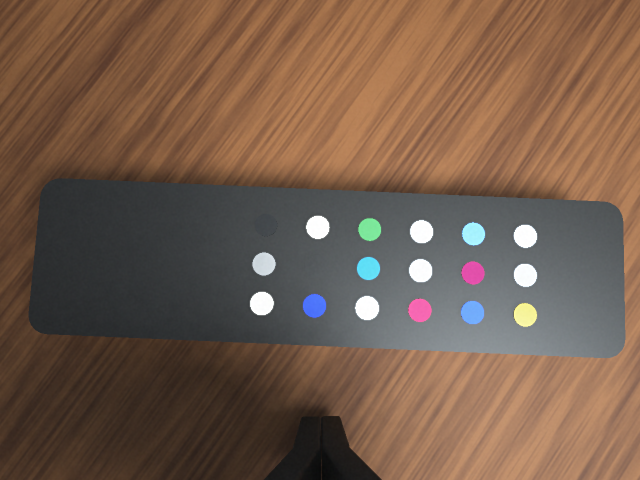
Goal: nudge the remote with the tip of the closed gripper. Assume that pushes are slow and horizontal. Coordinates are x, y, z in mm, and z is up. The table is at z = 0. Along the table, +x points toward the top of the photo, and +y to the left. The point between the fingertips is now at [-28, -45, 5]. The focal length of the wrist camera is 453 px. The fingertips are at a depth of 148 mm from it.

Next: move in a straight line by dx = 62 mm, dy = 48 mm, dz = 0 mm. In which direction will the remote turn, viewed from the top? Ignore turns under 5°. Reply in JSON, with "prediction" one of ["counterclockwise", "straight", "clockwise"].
{"prediction": "clockwise"}

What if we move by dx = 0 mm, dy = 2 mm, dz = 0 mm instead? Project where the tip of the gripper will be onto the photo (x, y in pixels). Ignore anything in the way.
[313, 441]

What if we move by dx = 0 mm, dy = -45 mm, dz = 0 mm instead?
[459, 441]
